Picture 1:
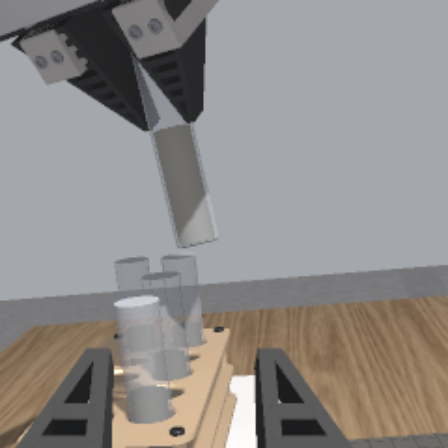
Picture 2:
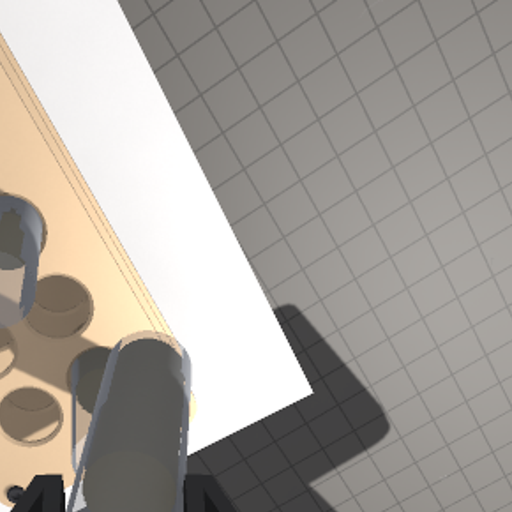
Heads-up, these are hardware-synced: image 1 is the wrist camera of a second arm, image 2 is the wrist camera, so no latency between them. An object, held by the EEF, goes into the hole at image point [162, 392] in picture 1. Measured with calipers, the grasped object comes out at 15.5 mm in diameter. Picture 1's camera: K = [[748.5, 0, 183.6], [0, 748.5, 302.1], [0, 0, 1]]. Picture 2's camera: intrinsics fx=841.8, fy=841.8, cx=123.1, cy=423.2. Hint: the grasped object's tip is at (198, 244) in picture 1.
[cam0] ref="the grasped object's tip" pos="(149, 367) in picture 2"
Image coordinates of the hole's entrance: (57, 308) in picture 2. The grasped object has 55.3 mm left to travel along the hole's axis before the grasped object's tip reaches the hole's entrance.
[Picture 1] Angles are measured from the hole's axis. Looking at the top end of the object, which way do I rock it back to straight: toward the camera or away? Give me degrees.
Toward the camera, 6°

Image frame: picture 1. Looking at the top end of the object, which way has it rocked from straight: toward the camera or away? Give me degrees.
Away from the camera, 6°

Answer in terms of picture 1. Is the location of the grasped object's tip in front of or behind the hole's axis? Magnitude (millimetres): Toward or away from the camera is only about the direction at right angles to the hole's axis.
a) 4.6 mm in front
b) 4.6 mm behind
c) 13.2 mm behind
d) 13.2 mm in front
a

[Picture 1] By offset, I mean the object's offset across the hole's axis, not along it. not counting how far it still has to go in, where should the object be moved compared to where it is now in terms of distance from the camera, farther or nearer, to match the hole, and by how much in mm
farther, 4.6 mm

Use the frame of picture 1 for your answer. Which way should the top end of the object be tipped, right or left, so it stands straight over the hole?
It should be tipped right.

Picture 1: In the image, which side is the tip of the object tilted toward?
Right

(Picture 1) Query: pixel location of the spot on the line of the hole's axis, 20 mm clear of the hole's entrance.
(155, 341)

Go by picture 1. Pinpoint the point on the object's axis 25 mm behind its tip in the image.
(182, 175)

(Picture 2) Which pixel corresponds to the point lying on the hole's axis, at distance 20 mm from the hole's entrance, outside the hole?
(55, 340)

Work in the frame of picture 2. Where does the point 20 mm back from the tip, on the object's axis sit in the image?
(140, 419)

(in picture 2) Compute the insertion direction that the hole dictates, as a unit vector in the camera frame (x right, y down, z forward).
[-0.06, -0.47, 0.88]

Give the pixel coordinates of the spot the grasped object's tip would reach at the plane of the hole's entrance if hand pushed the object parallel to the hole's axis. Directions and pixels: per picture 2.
(130, 272)

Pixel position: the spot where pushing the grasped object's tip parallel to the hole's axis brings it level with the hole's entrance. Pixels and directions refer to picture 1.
(213, 390)
